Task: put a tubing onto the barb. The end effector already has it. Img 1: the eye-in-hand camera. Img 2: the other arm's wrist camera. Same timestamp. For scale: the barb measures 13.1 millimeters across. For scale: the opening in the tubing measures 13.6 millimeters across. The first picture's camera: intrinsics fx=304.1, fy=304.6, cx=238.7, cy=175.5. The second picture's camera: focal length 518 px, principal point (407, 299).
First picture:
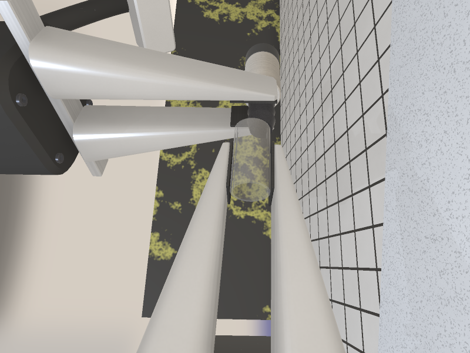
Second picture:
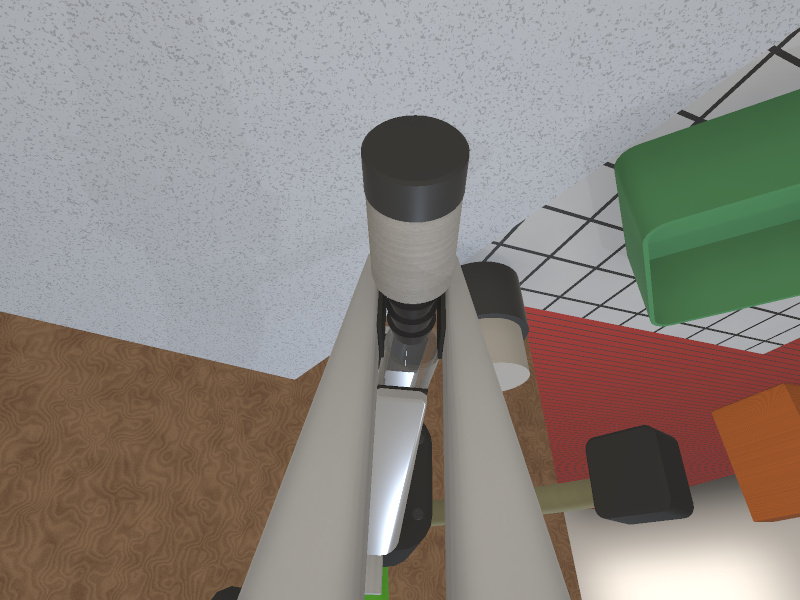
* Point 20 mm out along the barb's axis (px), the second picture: (410, 363)
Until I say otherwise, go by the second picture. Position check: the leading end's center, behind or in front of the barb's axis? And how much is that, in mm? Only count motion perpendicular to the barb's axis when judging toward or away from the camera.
In front, 4 mm
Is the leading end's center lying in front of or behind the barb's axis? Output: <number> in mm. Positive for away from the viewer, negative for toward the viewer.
-4
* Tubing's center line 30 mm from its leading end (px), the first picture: (250, 188)
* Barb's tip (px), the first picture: (260, 129)
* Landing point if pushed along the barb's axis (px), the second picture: (413, 341)
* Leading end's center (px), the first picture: (252, 129)
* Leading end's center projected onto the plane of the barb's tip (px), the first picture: (252, 128)
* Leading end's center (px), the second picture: (413, 343)
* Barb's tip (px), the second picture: (411, 329)
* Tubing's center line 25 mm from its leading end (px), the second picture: (402, 383)
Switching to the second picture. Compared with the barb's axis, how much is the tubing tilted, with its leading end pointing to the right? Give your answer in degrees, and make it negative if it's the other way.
8
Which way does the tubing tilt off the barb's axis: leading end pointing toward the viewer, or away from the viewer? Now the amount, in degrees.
Toward, 1 deg
